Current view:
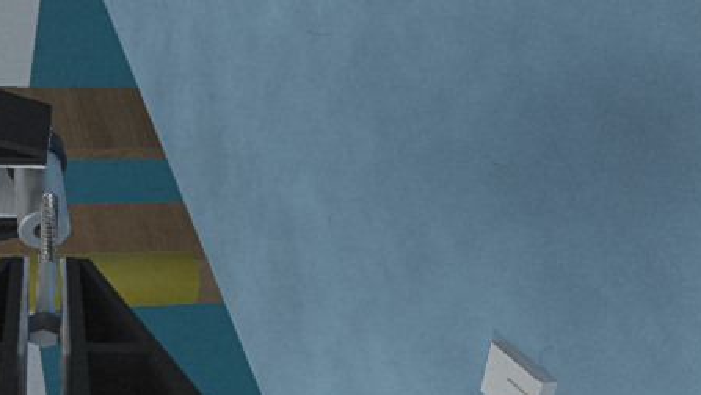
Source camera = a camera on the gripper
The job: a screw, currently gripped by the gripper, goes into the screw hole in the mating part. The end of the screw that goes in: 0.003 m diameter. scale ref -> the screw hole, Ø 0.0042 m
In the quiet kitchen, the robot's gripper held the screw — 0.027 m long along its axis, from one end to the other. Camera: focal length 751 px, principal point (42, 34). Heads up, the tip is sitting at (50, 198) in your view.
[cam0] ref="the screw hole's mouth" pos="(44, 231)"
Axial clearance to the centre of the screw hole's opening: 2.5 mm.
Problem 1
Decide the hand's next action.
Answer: Swing the screw's tail end 8° right and 5° toward the camera, pivoting on its tip. Move the screw 1.8 mm left and 10.3 mm away from the camera. Then push it straight in.
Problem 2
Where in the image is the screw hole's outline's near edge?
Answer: (43, 222)
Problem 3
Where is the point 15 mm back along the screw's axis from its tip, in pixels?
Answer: (47, 269)
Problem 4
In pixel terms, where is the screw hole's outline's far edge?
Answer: (45, 239)
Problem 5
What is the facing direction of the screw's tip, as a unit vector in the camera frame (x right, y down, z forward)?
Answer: [0.05, -0.59, 0.81]
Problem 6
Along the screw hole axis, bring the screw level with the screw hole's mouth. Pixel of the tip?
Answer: (49, 188)
